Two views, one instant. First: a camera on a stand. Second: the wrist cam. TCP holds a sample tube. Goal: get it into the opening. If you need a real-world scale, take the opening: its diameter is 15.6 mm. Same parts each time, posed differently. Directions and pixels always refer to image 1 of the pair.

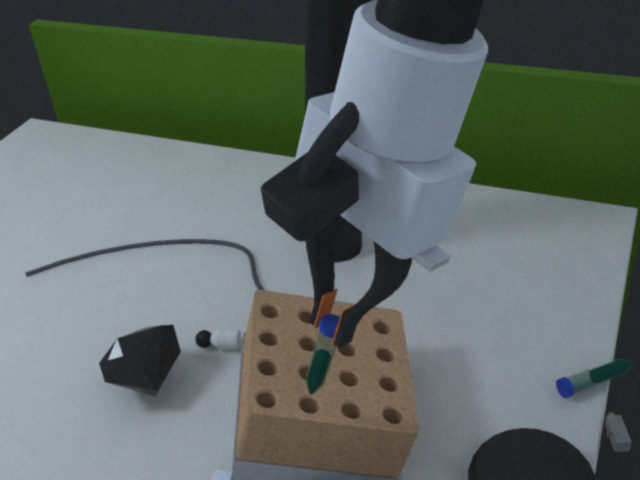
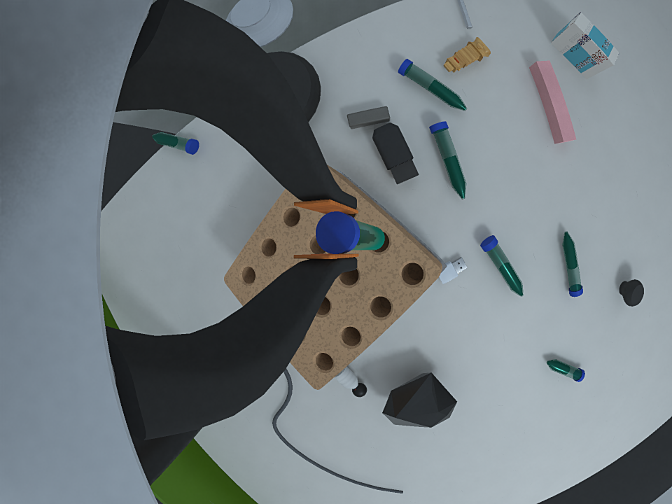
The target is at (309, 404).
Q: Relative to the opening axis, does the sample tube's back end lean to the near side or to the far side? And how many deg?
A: 0 deg
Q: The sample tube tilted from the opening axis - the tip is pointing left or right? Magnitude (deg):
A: 0 deg
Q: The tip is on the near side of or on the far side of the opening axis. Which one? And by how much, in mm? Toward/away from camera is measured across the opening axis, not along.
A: 4.2 mm to the near side
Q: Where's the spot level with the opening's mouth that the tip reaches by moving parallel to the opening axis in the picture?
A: (306, 407)
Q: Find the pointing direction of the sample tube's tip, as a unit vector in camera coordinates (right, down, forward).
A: [-0.21, 0.78, 0.59]

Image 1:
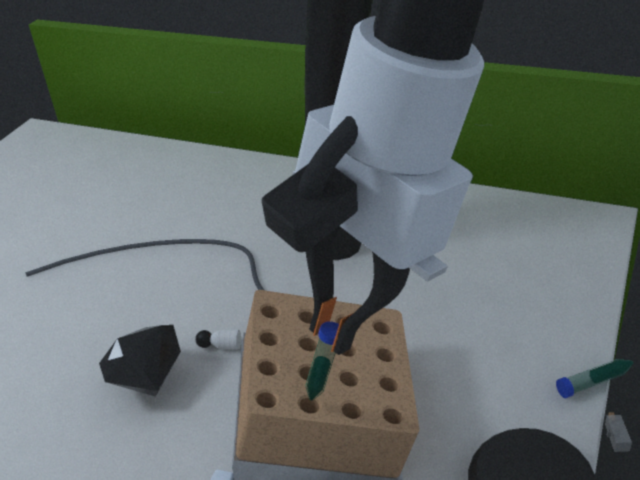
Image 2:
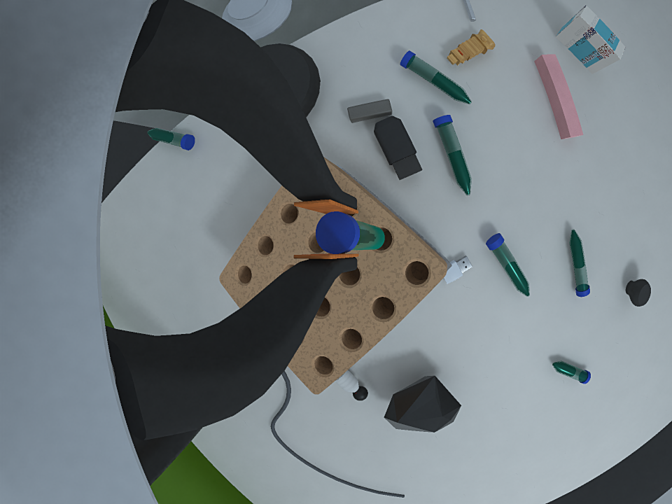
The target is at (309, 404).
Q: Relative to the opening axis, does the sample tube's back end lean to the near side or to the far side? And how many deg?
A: 0 deg
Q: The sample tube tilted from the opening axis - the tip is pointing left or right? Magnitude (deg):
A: 0 deg
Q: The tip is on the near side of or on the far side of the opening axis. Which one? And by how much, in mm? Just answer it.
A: 0.0 mm
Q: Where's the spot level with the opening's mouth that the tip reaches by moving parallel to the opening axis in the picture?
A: (309, 404)
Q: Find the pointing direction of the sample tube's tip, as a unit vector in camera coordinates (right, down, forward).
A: [-0.21, 0.78, 0.58]

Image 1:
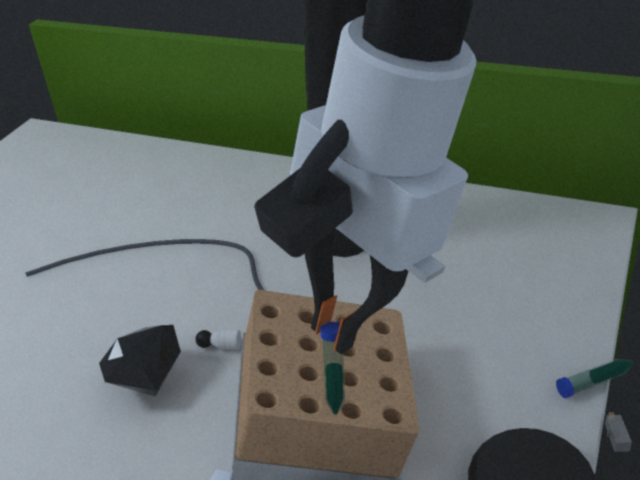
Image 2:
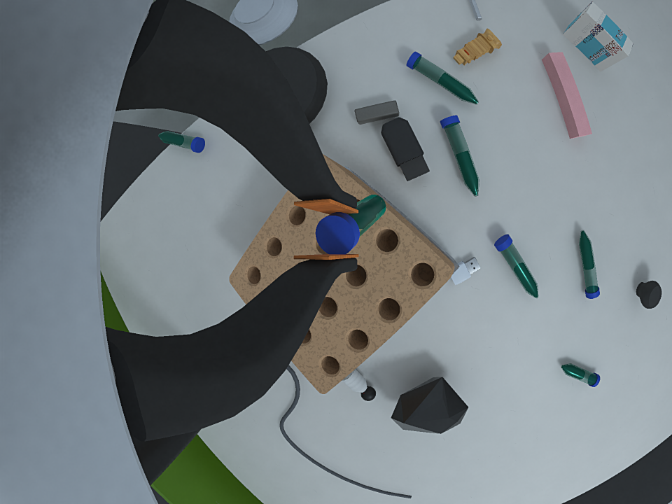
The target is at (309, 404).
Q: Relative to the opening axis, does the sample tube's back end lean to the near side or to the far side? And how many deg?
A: 10 deg to the far side
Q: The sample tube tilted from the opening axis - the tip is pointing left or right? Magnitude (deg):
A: 17 deg right
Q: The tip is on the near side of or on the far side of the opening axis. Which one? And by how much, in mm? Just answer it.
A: 12.0 mm to the near side
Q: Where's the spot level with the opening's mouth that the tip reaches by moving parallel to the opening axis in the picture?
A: (332, 424)
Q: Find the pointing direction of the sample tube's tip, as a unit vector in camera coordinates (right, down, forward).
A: [0.04, 0.92, 0.40]

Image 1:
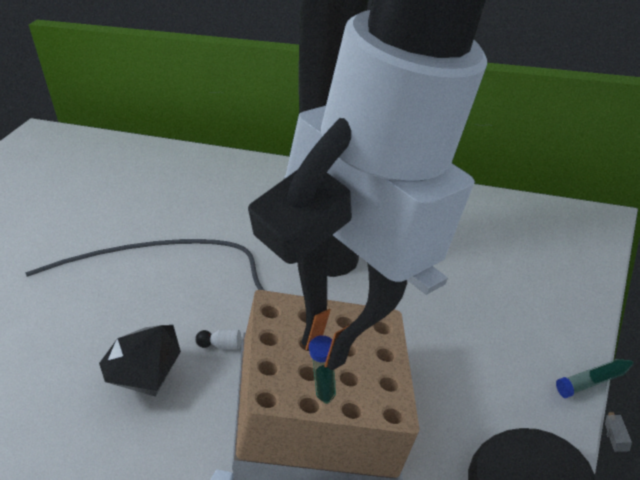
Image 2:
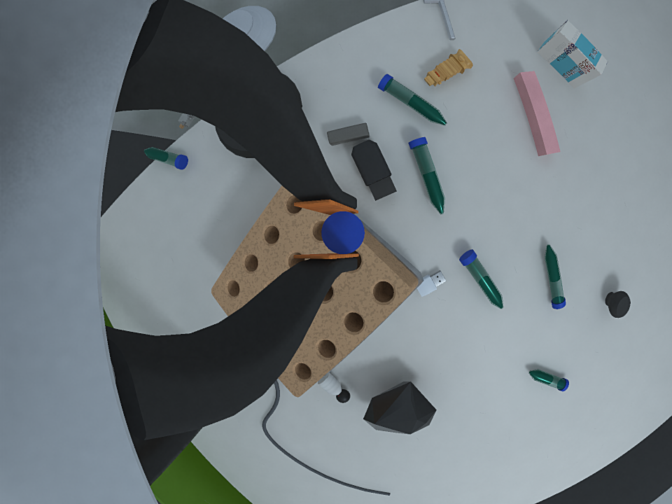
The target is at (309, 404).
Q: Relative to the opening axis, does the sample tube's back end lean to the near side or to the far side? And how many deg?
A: 15 deg to the near side
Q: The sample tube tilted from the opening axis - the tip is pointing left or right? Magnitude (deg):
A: 12 deg right
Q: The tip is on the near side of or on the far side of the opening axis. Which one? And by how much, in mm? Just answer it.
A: 13.4 mm to the near side
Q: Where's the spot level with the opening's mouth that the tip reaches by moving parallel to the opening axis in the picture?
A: (320, 421)
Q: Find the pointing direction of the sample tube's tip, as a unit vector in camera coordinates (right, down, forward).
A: [0.05, 0.66, 0.75]

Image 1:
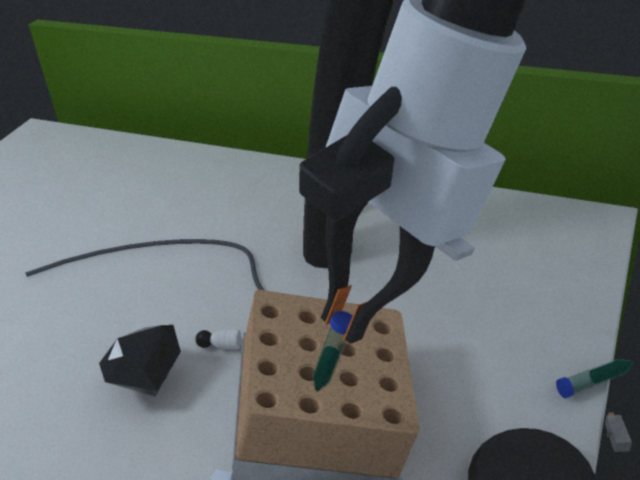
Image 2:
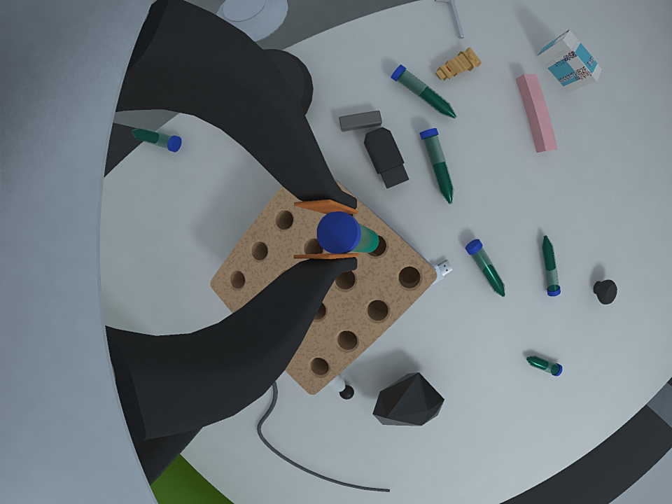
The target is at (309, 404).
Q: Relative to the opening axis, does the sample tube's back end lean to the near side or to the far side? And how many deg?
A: 2 deg to the far side
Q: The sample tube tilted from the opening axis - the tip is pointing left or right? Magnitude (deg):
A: 3 deg left
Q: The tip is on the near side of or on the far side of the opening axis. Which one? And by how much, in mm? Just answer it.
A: 0.9 mm to the near side
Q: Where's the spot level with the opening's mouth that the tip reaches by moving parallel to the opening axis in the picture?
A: (312, 405)
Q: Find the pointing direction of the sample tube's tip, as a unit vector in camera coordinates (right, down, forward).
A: [-0.27, 0.78, 0.56]

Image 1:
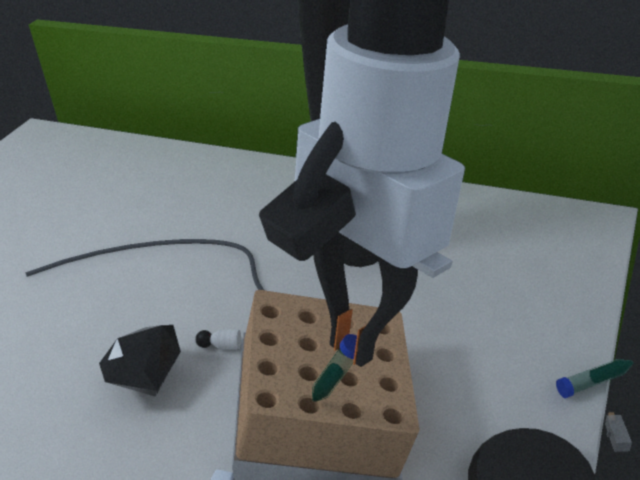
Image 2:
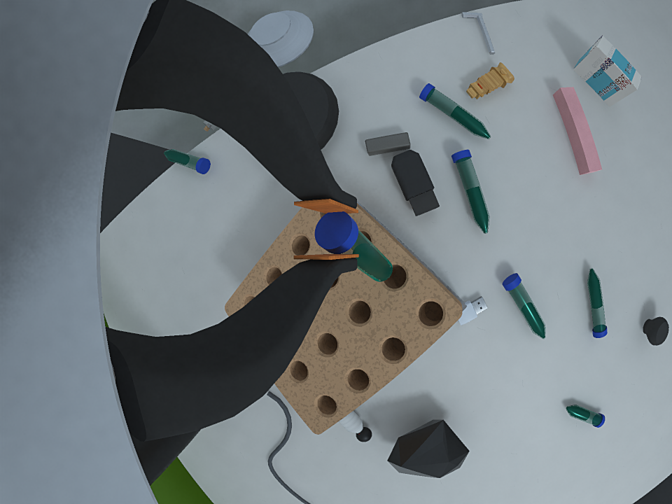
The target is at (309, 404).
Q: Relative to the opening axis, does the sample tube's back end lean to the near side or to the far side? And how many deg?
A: 3 deg to the near side
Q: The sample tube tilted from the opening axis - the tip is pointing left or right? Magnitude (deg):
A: 12 deg left
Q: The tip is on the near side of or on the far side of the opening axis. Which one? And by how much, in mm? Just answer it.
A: 2.7 mm to the far side
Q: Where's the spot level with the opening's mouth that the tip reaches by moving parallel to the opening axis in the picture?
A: (313, 402)
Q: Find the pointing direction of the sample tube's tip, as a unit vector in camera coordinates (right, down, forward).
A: [-0.40, 0.67, 0.63]
